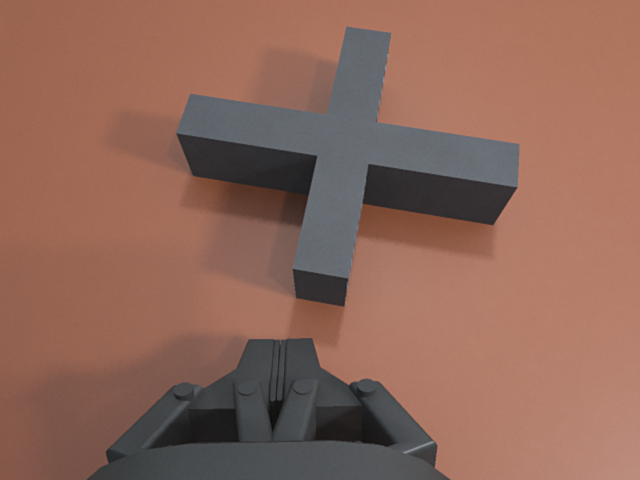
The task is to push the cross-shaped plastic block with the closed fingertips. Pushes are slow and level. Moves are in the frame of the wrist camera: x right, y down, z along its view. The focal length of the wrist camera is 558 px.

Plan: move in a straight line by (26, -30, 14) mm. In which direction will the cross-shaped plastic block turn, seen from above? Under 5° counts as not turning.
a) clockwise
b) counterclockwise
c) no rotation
b
